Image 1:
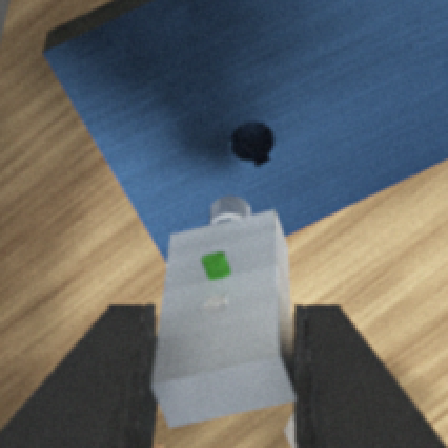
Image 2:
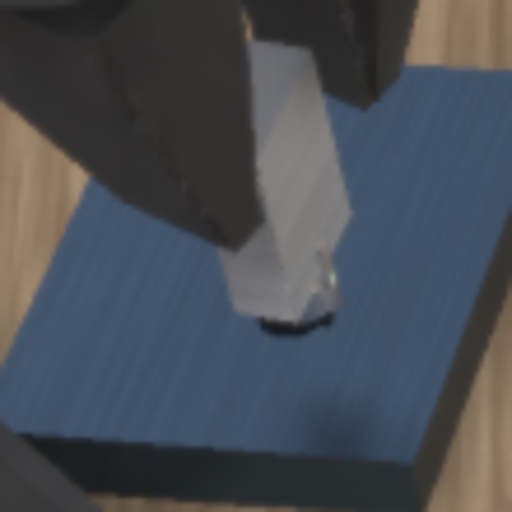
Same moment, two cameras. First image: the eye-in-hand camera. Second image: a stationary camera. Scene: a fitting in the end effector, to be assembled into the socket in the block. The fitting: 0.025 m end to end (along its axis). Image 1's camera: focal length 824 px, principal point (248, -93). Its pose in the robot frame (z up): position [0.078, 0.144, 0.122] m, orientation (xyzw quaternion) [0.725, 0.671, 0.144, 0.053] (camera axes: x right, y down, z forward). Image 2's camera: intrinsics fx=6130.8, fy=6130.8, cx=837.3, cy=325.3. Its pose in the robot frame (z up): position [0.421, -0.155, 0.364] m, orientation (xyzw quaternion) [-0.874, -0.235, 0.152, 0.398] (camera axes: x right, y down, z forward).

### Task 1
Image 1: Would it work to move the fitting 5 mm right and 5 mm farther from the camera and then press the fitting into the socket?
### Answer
No. That move goes the wrong way. Tilt the fitting's rear end 9 degrees right and 2 degrees closer to the camera, pivoting on its tip. Twist it 7 degrees counterclockwise, as seen from its rear end. Move the fitting 5 mm right and 5 mm closer to the camera. Then guide it straight in.
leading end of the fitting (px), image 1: (230, 211)
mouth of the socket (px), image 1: (252, 142)
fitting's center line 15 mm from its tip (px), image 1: (226, 307)
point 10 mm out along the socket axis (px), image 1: (264, 187)
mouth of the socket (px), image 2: (291, 316)
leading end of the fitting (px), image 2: (303, 302)
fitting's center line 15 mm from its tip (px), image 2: (273, 184)
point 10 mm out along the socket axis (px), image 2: (276, 227)
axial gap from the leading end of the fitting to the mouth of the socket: 7 mm
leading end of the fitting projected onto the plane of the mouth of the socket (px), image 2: (313, 360)
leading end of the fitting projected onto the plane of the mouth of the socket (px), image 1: (224, 181)

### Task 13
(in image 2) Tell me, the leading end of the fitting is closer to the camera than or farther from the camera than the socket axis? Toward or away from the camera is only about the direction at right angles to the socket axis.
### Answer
closer

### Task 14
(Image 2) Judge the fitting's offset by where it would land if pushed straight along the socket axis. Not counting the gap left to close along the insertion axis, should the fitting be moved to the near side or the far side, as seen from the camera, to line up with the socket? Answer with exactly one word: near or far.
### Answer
far
